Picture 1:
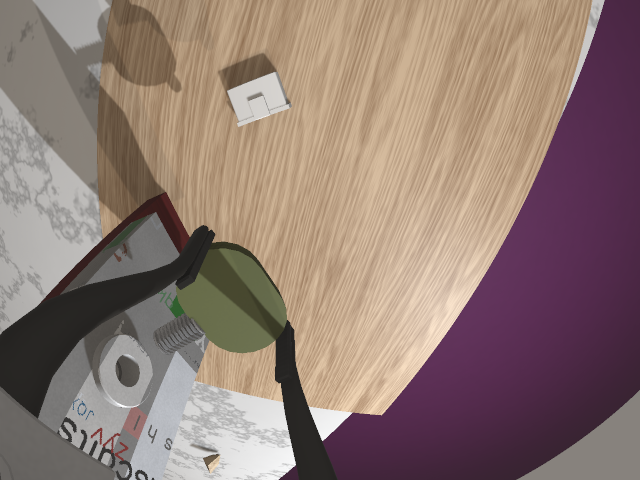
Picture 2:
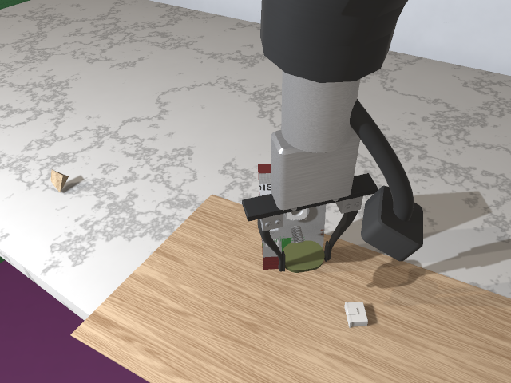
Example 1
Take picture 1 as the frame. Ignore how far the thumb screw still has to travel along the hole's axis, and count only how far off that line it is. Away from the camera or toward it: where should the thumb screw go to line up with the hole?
Toward it
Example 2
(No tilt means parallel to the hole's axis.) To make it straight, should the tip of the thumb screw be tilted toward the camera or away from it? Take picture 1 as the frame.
The tip should be tilted 10° away from the camera.
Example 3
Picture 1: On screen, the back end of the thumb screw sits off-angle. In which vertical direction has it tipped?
Up
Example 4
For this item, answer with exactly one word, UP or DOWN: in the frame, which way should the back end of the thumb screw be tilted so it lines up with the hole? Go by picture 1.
DOWN
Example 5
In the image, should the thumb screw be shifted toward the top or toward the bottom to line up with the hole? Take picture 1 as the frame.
Toward the bottom
